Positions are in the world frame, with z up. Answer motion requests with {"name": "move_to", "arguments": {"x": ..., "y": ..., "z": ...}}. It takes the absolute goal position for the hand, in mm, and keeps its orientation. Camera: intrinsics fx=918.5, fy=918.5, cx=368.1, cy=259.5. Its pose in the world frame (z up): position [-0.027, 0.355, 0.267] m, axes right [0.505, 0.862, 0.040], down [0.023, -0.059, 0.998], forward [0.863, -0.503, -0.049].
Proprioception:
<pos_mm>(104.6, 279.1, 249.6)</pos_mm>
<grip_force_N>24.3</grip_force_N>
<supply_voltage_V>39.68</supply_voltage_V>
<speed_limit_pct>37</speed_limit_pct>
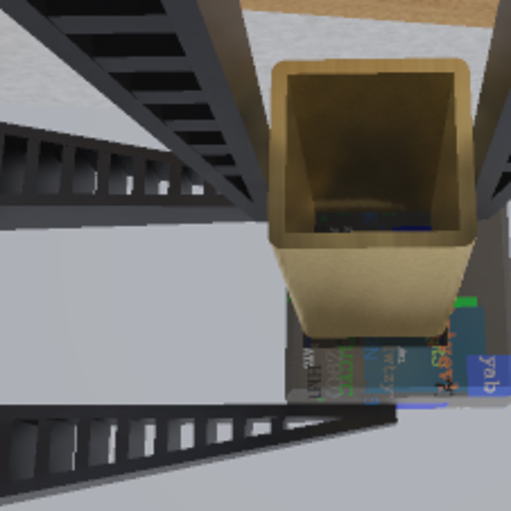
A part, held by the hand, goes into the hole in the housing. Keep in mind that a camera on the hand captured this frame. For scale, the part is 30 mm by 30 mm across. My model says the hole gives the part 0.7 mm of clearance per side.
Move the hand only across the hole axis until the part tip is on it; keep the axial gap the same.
{"name": "move_to", "arguments": {"x": 104.7, "y": 279.3, "z": 249.6}}
